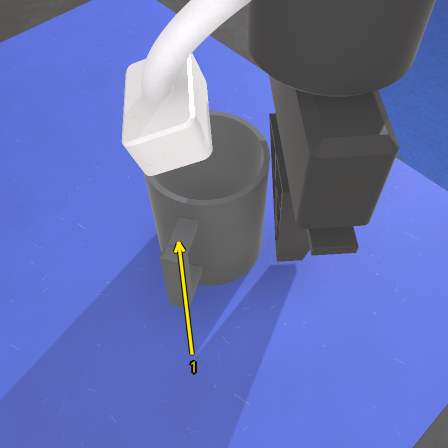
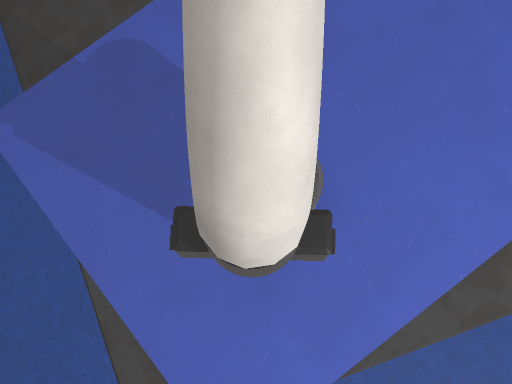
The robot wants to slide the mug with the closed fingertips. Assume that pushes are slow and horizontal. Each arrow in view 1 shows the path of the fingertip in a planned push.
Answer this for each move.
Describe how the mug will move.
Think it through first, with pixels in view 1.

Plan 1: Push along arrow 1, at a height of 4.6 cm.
Center of mass: (206, 215)
Path: (192, 353) to (178, 243)
Looking along the push, its line passes 1.9 cm left of the center of mass.
Pushing on the left turns it clockwise.
Answer: It slides, and turns clockwise by about 15° (seen from above).
